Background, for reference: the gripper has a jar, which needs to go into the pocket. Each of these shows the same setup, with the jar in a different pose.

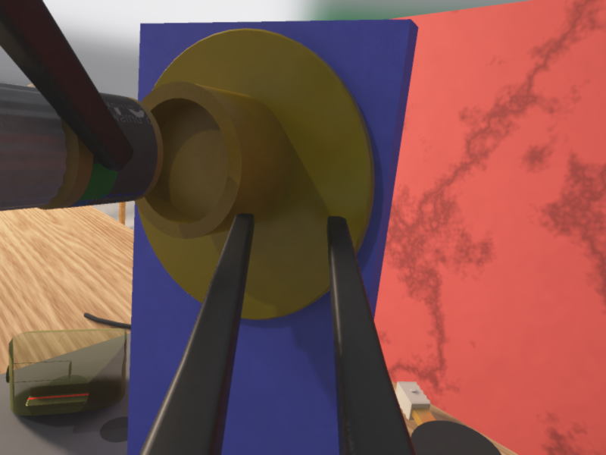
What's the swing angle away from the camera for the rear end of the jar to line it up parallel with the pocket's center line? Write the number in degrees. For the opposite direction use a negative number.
0

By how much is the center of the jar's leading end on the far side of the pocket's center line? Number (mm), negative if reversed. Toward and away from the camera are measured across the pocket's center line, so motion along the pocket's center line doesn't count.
-0.6

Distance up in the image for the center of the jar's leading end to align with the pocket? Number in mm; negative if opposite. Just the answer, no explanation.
-3.1
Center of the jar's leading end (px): [132, 150]
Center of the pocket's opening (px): [178, 162]
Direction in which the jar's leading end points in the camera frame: [0.47, -0.13, 0.87]

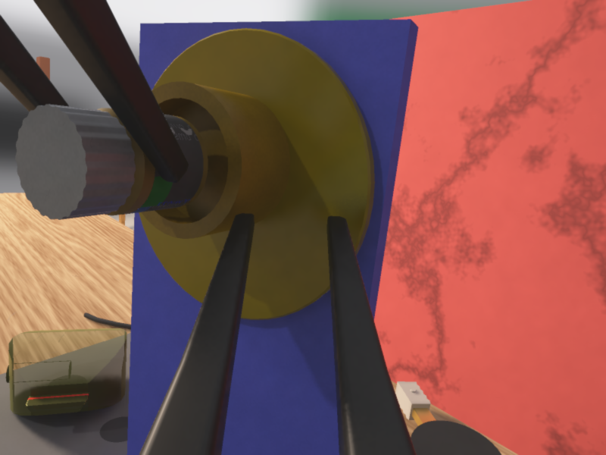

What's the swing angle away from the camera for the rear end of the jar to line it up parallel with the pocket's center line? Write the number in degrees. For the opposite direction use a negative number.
0

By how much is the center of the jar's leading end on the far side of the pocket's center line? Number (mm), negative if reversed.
0.0

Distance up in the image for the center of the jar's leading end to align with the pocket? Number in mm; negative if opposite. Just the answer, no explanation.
0.0
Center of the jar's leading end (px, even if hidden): [177, 162]
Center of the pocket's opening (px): [178, 162]
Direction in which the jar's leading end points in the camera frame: [0.47, -0.13, 0.87]

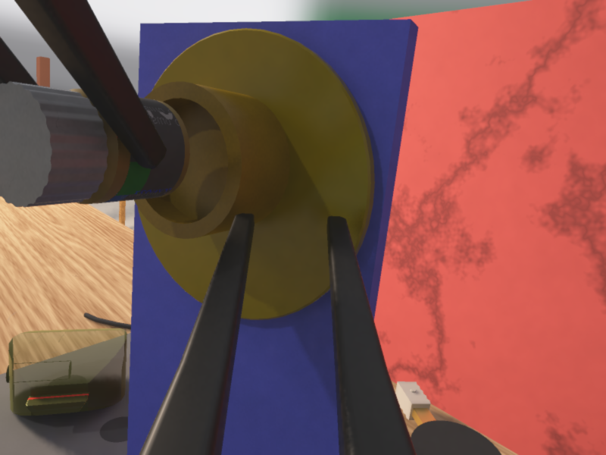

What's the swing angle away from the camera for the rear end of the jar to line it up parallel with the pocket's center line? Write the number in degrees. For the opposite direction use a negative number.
0

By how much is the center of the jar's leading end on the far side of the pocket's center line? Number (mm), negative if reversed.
-0.3

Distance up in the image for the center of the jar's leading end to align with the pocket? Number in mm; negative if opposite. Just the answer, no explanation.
-3.4
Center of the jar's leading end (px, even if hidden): [159, 149]
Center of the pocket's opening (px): [178, 162]
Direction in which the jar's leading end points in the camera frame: [0.47, -0.13, 0.87]

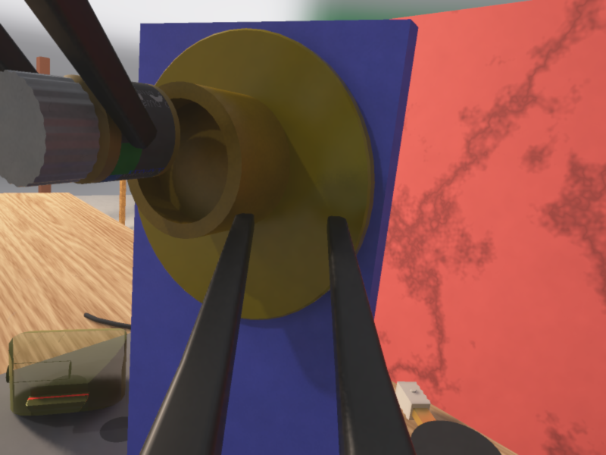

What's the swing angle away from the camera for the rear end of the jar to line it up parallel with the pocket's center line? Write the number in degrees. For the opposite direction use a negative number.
-2

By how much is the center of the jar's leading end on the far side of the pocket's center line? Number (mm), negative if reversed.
6.5

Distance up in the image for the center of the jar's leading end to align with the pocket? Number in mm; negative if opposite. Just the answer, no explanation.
-8.3
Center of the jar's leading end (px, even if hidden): [152, 131]
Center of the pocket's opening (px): [178, 162]
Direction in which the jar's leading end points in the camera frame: [0.50, -0.18, 0.85]

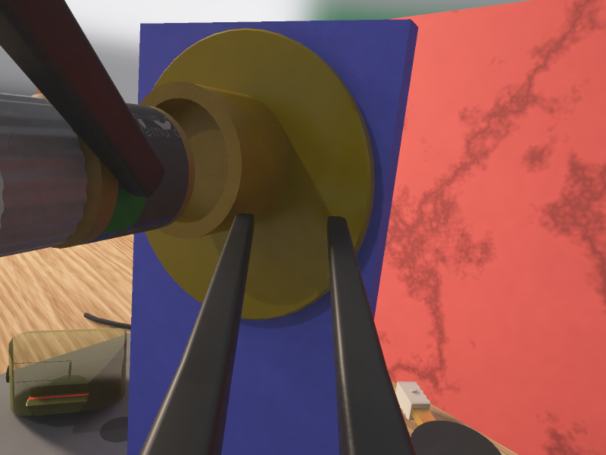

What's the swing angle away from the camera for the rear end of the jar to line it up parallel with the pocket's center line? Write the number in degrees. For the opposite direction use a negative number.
2

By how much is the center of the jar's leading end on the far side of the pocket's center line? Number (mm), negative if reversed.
-18.9

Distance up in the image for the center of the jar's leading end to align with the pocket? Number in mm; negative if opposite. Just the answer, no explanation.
1.4
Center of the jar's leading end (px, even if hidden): [154, 168]
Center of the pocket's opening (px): [178, 162]
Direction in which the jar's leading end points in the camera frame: [0.44, -0.15, 0.88]

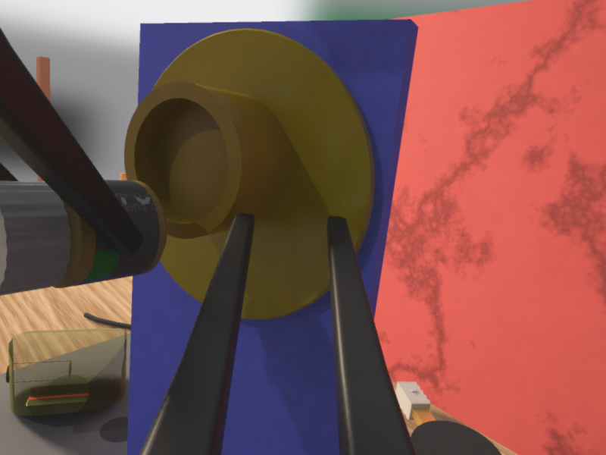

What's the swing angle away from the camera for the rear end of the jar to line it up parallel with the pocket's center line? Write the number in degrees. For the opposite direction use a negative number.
-7

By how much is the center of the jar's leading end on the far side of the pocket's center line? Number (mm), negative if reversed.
5.8

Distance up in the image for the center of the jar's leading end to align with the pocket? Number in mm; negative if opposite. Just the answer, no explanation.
16.9
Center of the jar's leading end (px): [142, 227]
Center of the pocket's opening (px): [178, 162]
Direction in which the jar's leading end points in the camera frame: [0.58, -0.07, 0.81]

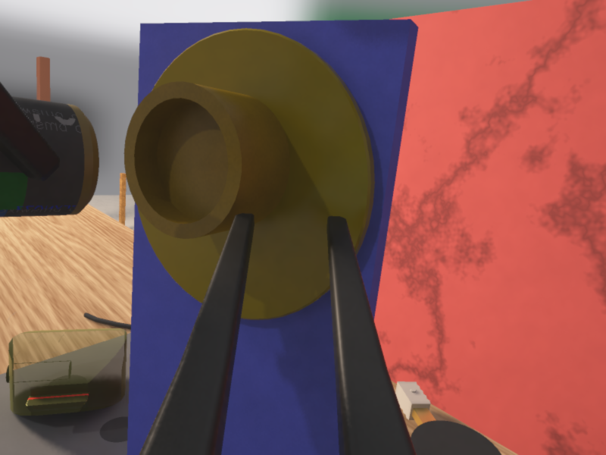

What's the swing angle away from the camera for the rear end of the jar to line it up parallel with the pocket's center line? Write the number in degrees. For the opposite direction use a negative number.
-16

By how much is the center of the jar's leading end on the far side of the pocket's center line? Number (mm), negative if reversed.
5.0

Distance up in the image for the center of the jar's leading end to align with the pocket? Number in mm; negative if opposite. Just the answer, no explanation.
-0.4
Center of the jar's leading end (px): [80, 161]
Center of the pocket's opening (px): [178, 162]
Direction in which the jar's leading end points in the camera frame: [0.69, -0.05, 0.72]

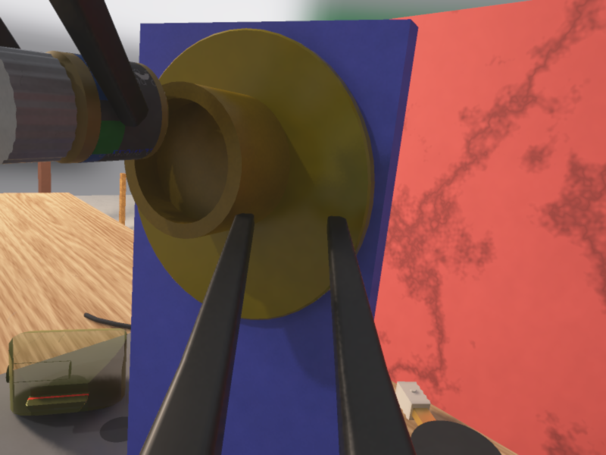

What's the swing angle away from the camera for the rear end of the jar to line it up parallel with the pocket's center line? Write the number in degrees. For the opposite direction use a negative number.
-6

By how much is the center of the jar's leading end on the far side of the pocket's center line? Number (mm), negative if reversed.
7.4

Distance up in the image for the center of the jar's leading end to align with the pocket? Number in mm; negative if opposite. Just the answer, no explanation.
-13.1
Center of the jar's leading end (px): [143, 112]
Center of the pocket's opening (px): [178, 162]
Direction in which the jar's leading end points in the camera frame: [0.56, -0.18, 0.81]
